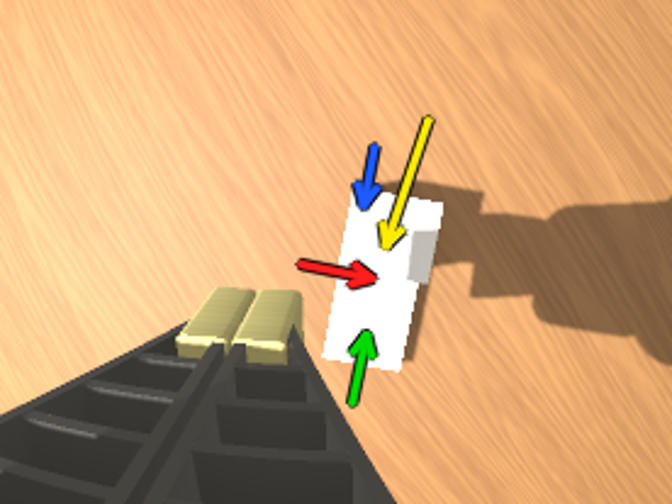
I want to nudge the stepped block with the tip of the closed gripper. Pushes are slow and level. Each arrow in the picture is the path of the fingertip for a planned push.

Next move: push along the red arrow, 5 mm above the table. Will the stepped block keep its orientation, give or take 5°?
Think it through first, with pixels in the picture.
The push goes from (300, 264) to (372, 278).
In the picture, it goes mostly right.
The center of mass is at (382, 258).
The push's line passes below the center of mass.
Pushing right, below the center of mass, turns it counterclockwise.
Answer: No
